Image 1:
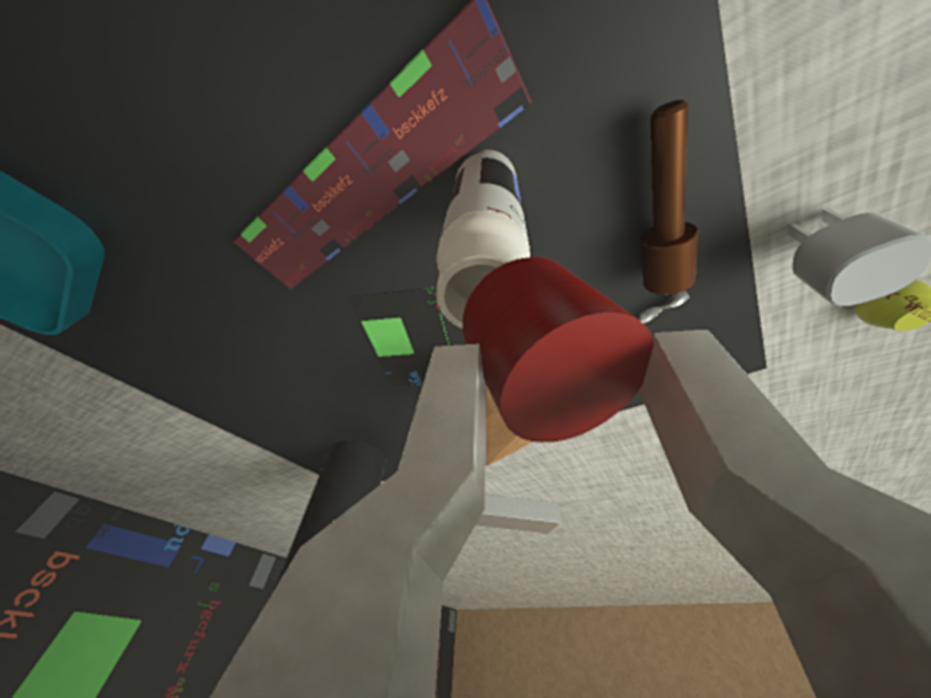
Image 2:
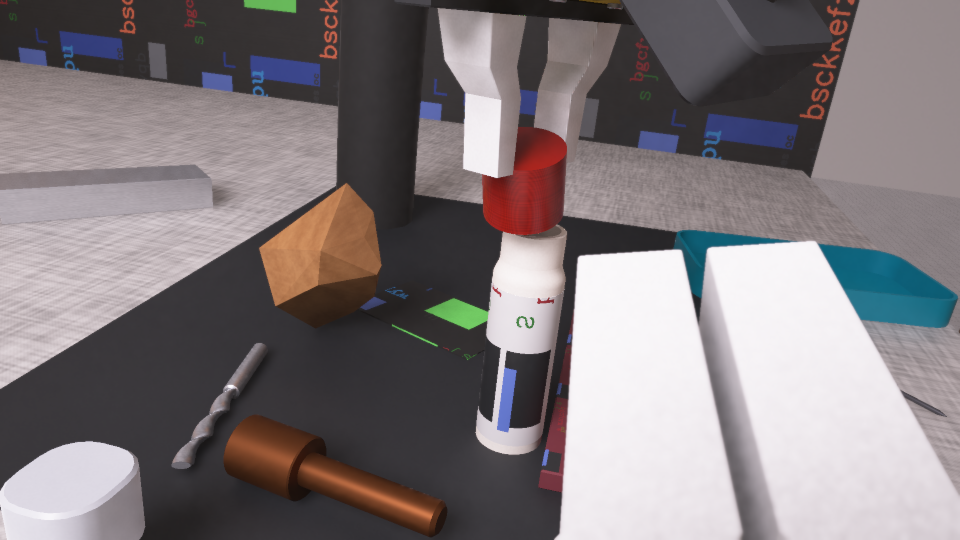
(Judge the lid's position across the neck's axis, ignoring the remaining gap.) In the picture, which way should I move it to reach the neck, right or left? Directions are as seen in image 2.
right

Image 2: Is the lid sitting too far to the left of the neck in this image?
Yes

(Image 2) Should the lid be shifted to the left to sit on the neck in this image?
No

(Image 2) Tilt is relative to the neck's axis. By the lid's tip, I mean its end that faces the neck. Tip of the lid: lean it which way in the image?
Left

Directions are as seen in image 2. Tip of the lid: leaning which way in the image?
Right

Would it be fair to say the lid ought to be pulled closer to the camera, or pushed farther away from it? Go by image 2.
pushed

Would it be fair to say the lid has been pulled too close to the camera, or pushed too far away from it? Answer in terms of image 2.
pulled

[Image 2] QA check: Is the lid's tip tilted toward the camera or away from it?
The tip is tilted 20° away from the camera.
